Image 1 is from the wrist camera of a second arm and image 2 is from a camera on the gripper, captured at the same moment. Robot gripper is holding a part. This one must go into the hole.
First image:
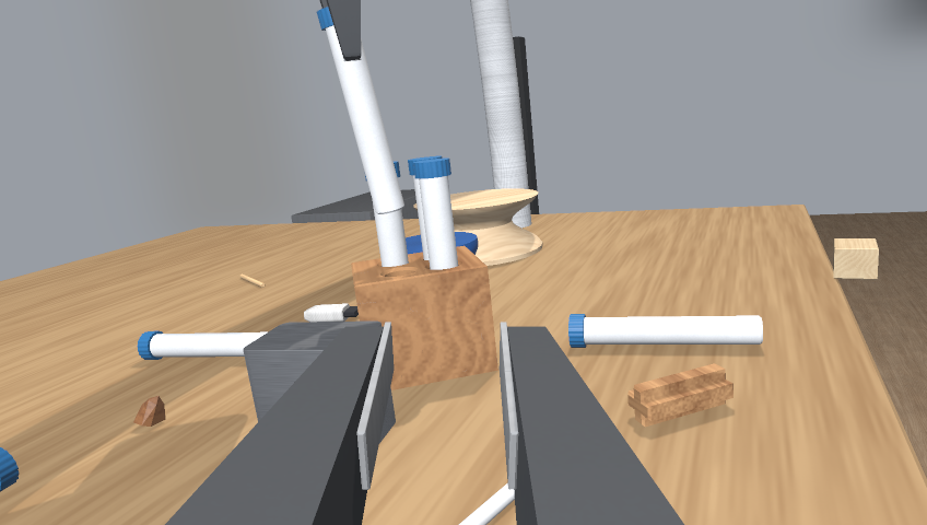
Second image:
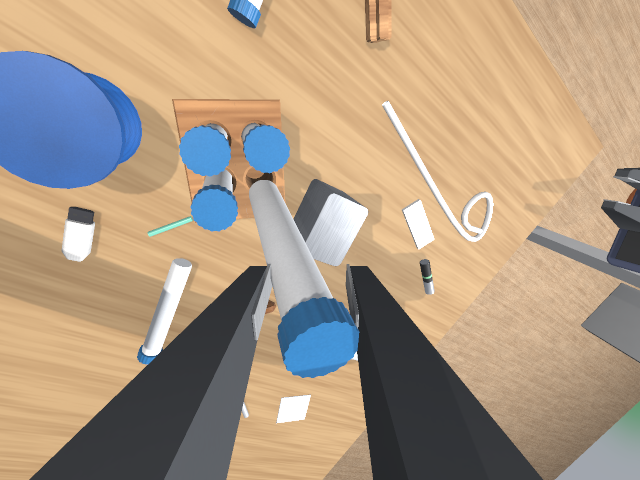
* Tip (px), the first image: [390, 210]
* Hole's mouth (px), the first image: [399, 271]
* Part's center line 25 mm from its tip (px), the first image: [378, 163]
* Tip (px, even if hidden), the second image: [263, 193]
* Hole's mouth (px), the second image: [259, 179]
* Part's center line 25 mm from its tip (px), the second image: [271, 214]
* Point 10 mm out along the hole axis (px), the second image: [261, 183]
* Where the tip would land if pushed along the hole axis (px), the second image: [258, 179]
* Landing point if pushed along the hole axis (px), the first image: [399, 271]

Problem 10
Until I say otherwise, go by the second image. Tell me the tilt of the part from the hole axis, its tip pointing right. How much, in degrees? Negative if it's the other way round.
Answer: -1

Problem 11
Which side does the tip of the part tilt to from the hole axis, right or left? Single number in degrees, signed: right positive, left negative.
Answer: -1

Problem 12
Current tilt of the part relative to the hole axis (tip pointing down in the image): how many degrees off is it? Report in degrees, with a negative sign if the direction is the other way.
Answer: -7

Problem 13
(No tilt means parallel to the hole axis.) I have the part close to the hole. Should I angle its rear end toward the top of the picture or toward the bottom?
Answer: Top

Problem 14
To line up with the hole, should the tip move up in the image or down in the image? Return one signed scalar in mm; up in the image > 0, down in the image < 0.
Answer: 0.0
